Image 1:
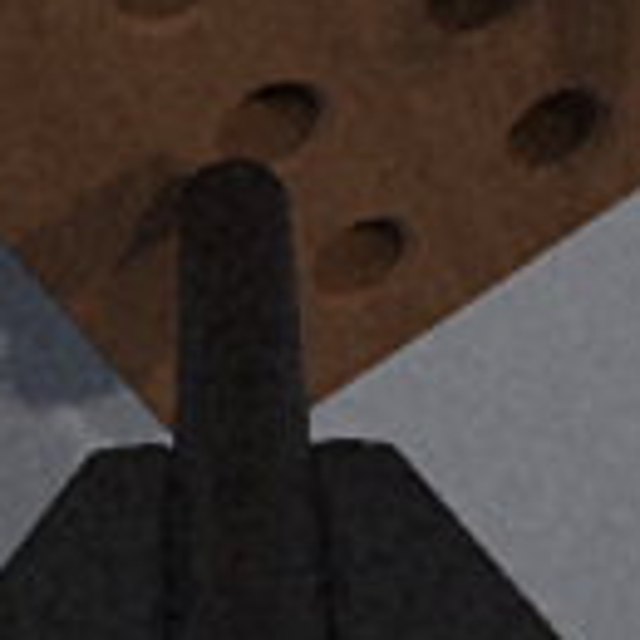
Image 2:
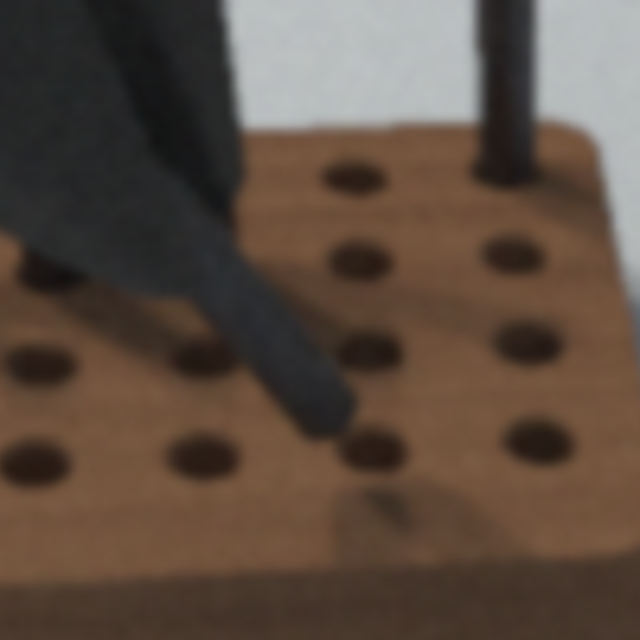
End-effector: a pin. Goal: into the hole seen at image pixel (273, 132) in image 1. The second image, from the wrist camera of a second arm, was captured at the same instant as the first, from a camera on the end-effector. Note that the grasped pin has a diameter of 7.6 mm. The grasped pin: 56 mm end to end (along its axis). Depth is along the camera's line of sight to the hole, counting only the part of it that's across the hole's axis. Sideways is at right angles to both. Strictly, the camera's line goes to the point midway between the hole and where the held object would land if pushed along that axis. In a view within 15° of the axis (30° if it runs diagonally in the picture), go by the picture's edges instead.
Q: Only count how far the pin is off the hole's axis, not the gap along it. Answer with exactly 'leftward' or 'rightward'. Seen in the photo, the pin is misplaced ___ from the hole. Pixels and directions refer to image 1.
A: leftward
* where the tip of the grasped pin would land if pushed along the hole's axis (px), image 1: (194, 132)
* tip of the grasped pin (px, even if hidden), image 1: (234, 202)
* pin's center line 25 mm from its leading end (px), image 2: (216, 277)
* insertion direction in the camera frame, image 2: [0.00, 0.82, 0.58]
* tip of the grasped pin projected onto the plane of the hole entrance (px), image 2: (334, 475)
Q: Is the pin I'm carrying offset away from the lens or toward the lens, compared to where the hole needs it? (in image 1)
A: It's offset toward the lens.
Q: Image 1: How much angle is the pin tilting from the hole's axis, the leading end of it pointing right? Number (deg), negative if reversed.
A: +11.2
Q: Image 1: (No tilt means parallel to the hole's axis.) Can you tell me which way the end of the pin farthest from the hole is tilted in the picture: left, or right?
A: Left
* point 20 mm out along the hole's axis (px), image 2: (371, 297)
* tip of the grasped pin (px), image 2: (332, 419)
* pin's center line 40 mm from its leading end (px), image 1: (245, 554)
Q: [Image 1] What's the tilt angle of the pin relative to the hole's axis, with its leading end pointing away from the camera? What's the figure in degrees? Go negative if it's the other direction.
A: +26.7
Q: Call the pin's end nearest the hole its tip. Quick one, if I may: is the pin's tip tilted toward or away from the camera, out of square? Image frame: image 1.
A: Away
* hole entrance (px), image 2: (376, 447)
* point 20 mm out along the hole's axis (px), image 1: (393, 328)
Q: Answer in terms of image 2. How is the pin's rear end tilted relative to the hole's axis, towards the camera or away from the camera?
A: towards
